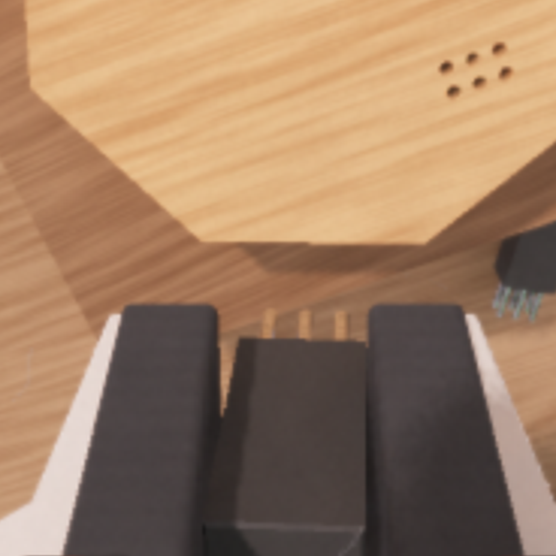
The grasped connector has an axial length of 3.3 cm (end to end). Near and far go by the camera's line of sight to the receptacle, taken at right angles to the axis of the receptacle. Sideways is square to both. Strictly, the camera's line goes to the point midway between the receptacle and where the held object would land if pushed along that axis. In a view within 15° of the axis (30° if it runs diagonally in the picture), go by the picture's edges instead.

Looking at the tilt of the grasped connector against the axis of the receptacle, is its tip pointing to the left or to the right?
Right
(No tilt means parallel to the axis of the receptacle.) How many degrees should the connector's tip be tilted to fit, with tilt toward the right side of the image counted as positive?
-6°
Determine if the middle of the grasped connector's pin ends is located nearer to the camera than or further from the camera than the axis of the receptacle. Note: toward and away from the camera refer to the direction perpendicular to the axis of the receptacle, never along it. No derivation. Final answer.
Further
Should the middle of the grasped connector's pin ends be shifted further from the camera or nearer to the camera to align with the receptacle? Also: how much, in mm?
2 mm nearer
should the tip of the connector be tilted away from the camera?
no
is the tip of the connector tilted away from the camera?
yes
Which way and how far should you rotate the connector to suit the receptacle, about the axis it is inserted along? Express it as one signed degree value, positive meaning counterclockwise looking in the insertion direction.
+19°
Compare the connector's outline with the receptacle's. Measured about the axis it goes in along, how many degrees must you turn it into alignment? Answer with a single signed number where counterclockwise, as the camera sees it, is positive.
+19 degrees
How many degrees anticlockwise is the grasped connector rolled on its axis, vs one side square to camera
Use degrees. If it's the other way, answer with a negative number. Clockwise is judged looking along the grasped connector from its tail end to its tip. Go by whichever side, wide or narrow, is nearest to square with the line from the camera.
4
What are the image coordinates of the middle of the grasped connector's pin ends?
(305, 331)
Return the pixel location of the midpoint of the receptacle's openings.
(476, 71)
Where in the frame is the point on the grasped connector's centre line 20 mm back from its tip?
(294, 457)
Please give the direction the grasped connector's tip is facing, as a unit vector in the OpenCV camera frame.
[0.06, -0.40, 0.91]
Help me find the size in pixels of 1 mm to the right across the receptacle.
7.9
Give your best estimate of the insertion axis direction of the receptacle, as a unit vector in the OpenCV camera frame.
[-0.08, -0.46, 0.89]
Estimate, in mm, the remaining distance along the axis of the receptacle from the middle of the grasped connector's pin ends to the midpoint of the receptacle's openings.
40 mm
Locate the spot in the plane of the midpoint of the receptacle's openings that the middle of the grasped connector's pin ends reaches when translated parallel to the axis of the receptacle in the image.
(279, 158)
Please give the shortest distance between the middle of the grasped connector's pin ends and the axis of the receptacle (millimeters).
28
